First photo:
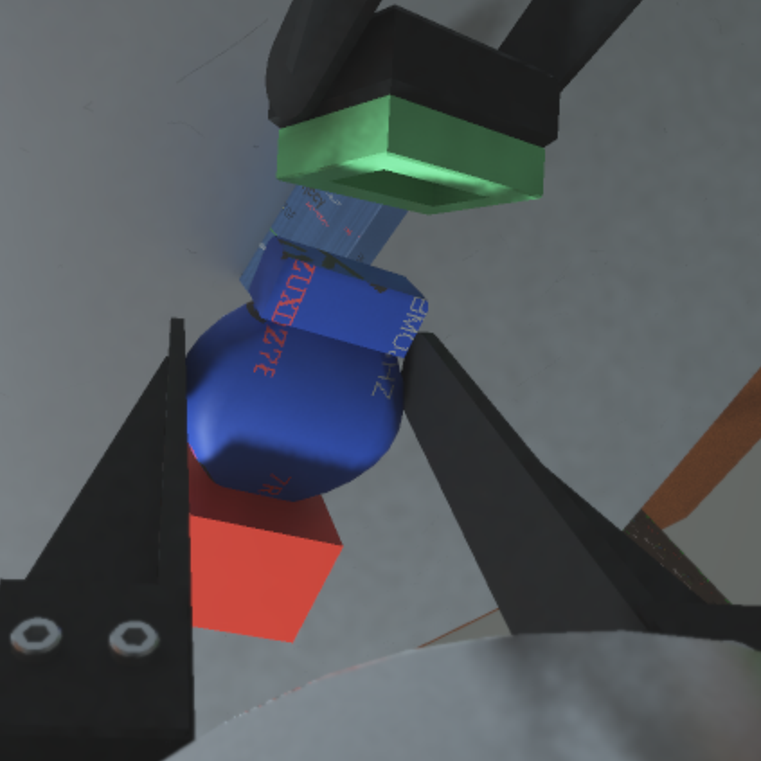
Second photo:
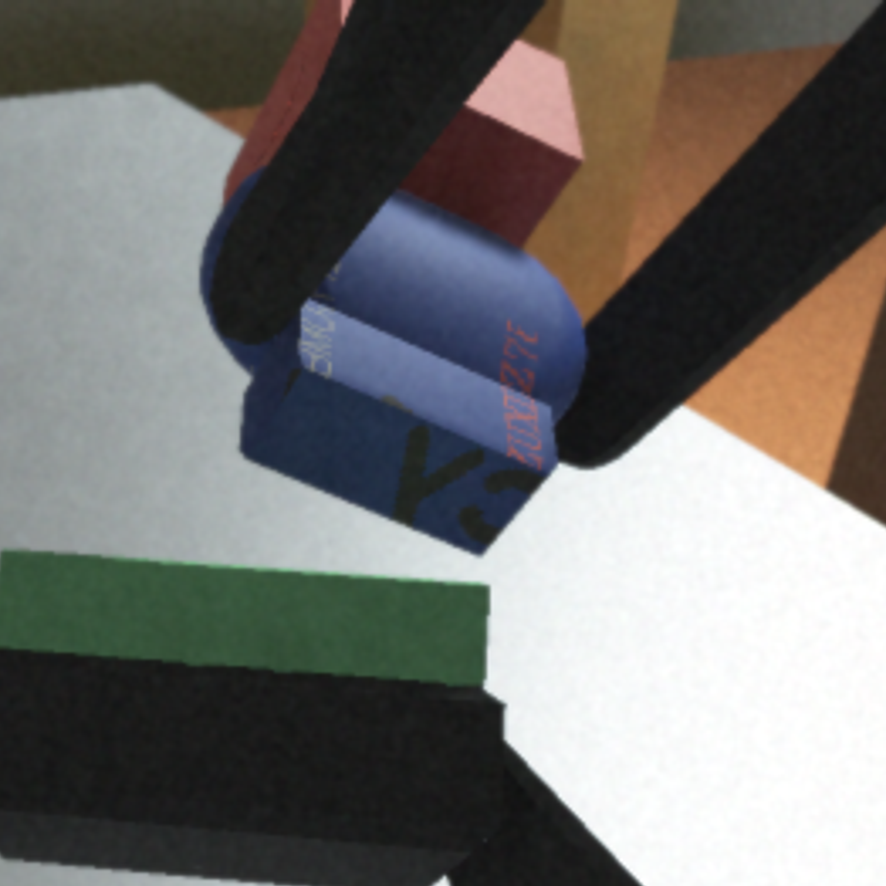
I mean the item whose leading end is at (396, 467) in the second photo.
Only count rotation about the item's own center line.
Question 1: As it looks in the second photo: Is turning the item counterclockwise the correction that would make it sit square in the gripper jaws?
no

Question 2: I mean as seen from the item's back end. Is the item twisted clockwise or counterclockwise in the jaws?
clockwise
